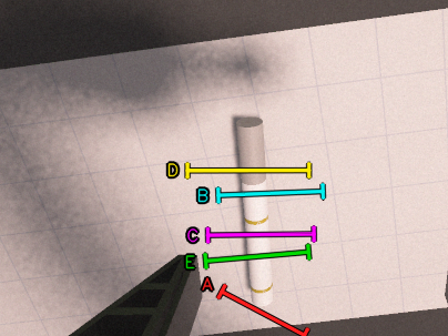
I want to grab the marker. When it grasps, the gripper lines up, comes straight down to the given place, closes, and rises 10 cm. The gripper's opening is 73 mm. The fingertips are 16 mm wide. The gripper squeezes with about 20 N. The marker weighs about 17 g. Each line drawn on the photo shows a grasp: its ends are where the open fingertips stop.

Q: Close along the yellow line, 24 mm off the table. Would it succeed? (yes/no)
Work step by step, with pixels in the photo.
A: Open fingertips: [187, 170] and [309, 170]
Way in: clear.
Between the pads: nothing. They close 7 mm short of it.
Answer: no
